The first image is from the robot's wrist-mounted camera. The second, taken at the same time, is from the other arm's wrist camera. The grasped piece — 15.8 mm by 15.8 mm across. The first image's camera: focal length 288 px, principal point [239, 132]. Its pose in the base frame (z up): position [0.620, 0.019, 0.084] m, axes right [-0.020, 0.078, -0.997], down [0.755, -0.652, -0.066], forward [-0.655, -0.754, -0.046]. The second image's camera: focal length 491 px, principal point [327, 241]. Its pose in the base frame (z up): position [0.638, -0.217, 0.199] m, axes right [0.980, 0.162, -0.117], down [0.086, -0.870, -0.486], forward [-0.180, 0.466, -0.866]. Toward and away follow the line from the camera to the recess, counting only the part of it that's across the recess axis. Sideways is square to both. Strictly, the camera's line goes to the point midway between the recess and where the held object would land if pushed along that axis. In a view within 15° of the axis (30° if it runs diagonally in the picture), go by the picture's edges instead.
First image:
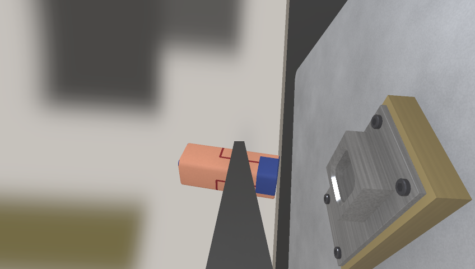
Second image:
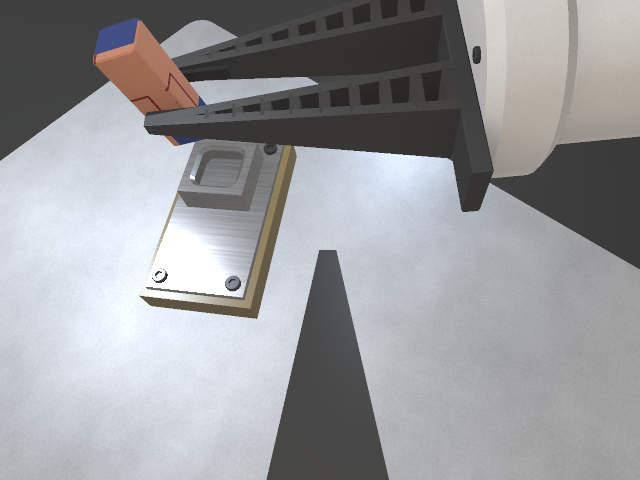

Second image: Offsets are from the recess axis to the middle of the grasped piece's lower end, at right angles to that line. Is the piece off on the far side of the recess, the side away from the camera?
No
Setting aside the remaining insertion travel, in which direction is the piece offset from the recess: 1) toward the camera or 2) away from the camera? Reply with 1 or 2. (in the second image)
1
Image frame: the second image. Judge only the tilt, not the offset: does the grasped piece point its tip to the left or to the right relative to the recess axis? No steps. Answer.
Right
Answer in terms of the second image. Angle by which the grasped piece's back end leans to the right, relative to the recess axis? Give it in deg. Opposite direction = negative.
-11
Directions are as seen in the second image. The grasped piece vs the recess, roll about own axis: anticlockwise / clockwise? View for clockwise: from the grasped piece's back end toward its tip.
Anticlockwise
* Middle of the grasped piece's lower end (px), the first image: [277, 177]
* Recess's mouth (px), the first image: [341, 176]
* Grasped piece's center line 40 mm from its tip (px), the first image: [195, 165]
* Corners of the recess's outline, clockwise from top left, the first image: [344, 146], [354, 183], [338, 205], [330, 170]
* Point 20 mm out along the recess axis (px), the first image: [299, 173]
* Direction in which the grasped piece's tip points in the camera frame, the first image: [0.98, 0.13, -0.13]
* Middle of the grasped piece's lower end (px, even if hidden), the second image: [192, 127]
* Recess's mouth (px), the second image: [217, 165]
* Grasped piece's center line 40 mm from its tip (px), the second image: [127, 53]
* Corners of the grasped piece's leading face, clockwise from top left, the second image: [177, 117], [209, 108], [207, 138], [174, 146]
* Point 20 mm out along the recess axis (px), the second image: [203, 136]
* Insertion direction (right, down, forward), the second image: [0.12, 0.49, 0.87]
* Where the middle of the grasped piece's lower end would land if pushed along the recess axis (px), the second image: [215, 172]
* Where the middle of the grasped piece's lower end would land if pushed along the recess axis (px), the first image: [338, 180]
